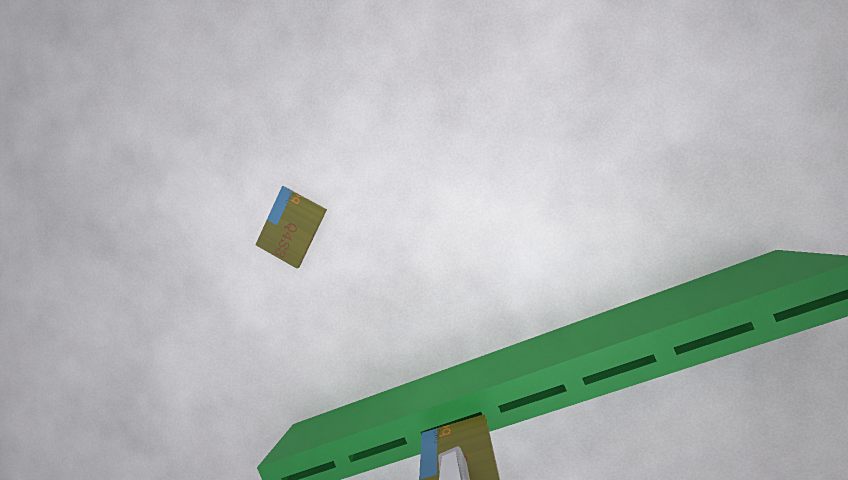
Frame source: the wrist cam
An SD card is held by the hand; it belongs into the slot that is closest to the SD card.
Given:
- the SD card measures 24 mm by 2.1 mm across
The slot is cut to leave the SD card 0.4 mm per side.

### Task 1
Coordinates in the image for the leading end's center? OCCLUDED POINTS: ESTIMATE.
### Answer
[453, 425]
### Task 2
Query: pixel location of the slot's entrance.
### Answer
[451, 425]
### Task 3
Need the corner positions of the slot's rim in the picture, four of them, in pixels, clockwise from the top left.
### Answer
[420, 431], [481, 411], [484, 418], [422, 438]
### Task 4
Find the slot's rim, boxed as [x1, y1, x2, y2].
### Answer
[420, 411, 484, 438]
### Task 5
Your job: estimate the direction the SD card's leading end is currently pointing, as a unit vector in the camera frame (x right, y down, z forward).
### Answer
[0.04, -0.15, 0.99]
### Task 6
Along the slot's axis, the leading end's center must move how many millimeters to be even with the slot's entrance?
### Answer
2.9 mm
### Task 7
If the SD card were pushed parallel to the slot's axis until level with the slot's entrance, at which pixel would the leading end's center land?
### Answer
[454, 420]
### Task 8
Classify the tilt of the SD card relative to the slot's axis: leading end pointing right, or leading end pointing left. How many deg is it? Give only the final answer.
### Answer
left, 5°
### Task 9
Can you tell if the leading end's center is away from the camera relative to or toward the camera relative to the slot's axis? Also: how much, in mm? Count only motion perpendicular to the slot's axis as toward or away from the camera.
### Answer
toward, 2.0 mm
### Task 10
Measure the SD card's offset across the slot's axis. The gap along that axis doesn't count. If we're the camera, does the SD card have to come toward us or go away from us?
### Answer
away from us
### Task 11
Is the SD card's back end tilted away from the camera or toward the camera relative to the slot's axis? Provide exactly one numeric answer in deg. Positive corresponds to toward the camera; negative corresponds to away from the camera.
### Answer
-5
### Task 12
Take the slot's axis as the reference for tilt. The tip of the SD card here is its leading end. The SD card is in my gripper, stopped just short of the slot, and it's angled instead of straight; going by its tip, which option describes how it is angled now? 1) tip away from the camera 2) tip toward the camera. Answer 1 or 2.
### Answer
2
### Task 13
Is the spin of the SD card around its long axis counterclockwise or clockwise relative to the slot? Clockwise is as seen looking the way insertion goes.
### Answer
clockwise
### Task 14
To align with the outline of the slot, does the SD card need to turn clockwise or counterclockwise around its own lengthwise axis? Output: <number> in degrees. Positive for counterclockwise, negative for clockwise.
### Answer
4
